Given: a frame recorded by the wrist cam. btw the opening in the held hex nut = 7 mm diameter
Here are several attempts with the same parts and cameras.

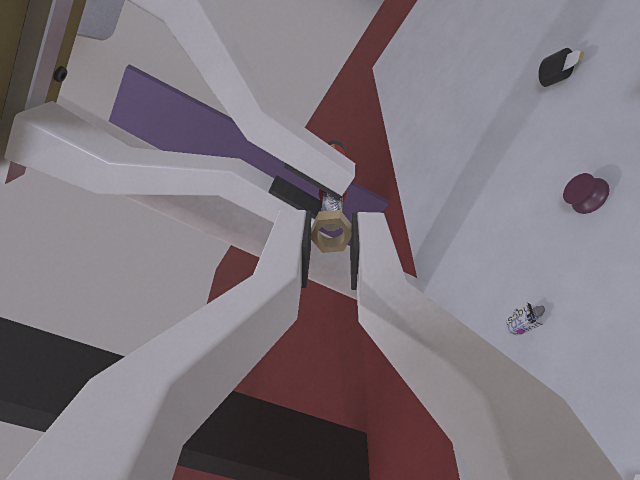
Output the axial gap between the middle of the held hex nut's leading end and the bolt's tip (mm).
3 mm

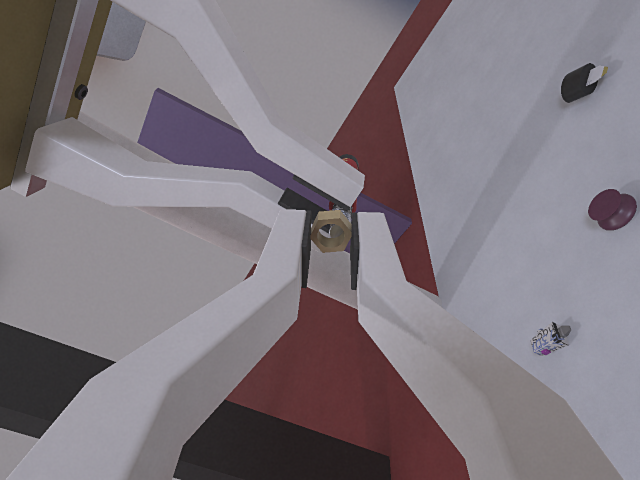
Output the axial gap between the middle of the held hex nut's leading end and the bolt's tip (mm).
1 mm

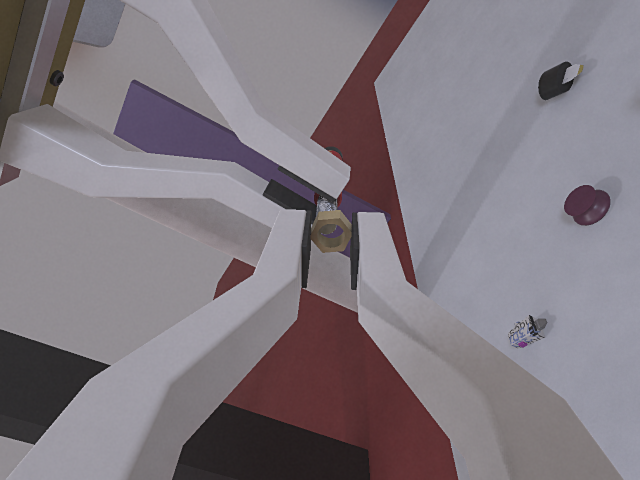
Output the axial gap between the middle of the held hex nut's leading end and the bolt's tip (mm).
1 mm
